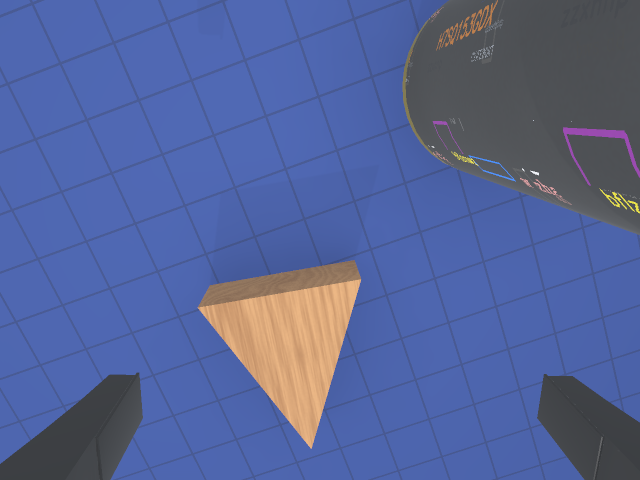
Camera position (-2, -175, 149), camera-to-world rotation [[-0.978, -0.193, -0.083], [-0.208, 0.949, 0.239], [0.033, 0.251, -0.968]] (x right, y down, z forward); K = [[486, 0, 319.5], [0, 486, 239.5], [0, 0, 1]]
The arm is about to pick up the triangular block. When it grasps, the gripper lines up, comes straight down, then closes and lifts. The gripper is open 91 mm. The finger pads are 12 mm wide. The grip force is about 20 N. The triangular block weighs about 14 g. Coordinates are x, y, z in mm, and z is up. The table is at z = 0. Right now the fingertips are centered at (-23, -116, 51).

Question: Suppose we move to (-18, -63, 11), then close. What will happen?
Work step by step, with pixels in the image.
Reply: Open fingertips: (144, 463) and (417, 461)
Their height above the table: 11 mm
Way in: clear.
Between the pads: nothing. They close 6 mm to the side of it.
Answer: The fingers miss it, and close on air.
